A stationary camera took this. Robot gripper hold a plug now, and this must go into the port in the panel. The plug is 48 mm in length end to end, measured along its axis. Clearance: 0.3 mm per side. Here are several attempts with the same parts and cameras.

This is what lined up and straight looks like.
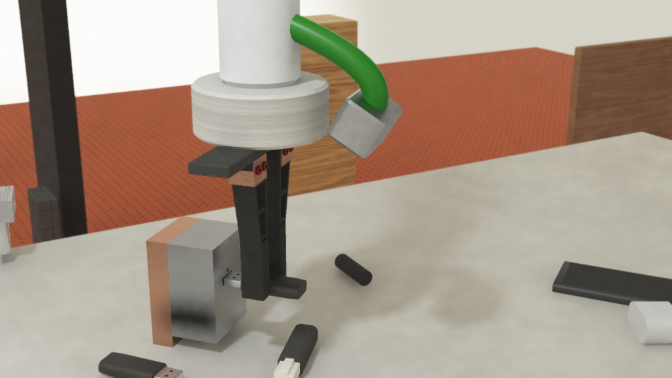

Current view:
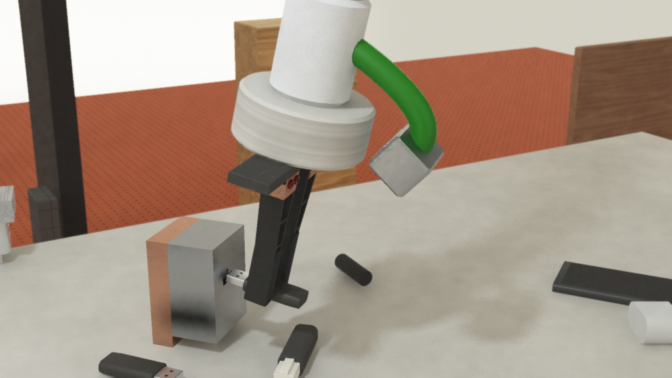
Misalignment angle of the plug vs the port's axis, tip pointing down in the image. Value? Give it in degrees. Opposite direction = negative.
-9
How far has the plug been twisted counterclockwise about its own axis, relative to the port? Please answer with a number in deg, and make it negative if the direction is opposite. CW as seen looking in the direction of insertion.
-4
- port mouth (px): (227, 278)

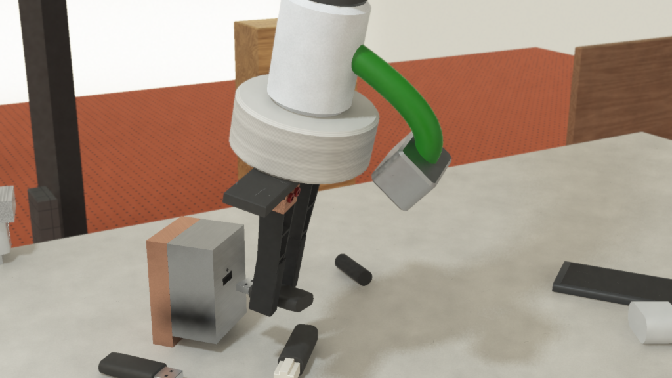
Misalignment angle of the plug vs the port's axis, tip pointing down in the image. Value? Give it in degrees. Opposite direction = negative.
-6
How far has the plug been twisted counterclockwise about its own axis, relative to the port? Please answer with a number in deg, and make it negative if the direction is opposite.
1
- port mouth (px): (227, 278)

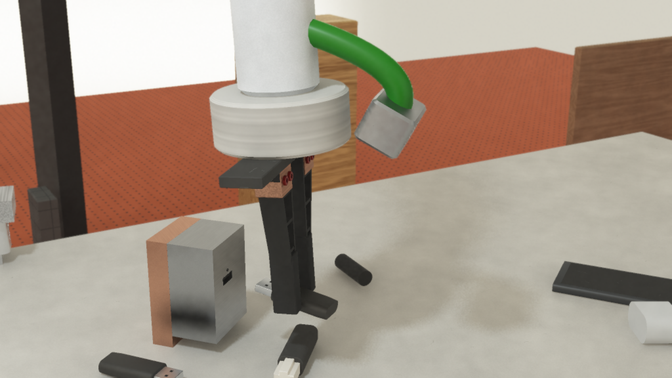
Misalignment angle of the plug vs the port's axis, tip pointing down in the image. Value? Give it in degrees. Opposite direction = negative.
-10
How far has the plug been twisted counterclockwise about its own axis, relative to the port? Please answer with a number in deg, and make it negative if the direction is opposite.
0
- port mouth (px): (227, 278)

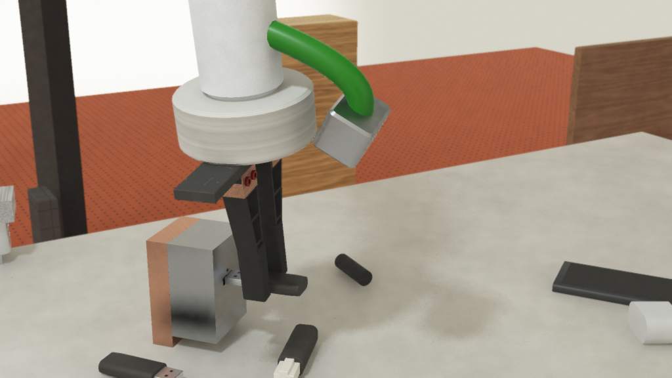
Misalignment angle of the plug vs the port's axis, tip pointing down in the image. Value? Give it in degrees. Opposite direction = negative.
1
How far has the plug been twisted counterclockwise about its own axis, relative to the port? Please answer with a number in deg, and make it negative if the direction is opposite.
1
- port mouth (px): (227, 278)

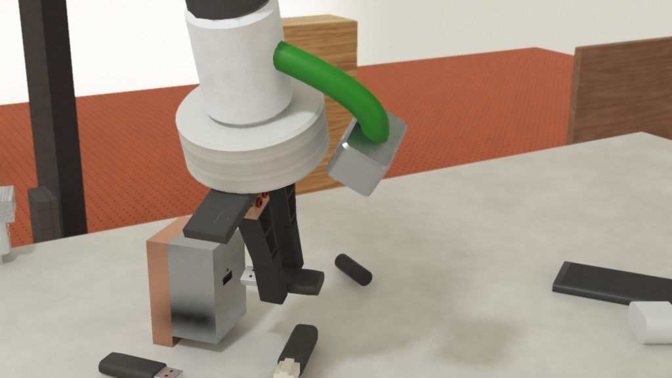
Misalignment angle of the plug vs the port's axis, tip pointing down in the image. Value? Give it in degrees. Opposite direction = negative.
2
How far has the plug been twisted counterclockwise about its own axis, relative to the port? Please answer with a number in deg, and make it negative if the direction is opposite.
20
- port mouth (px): (227, 278)

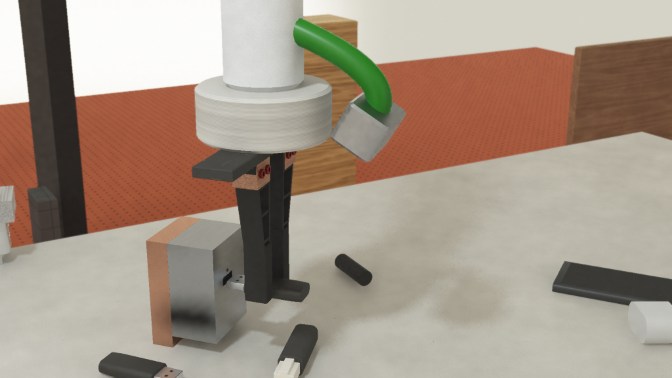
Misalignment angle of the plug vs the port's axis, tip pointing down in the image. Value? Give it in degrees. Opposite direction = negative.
0
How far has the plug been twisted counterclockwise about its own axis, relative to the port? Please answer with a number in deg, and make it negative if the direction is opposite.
0
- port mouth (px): (227, 278)

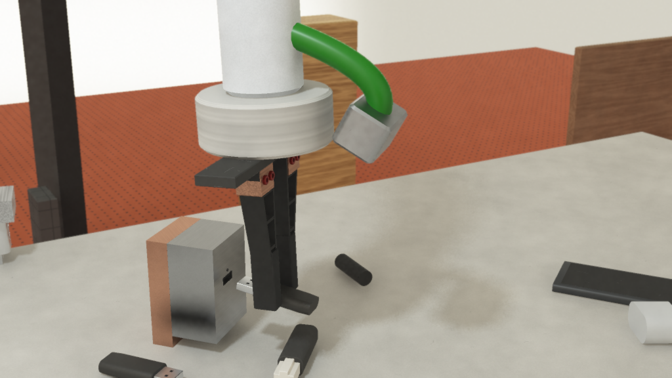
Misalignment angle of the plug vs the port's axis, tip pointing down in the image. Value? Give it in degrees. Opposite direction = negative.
-8
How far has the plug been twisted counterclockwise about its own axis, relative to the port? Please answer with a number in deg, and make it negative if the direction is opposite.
-3
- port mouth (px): (227, 278)
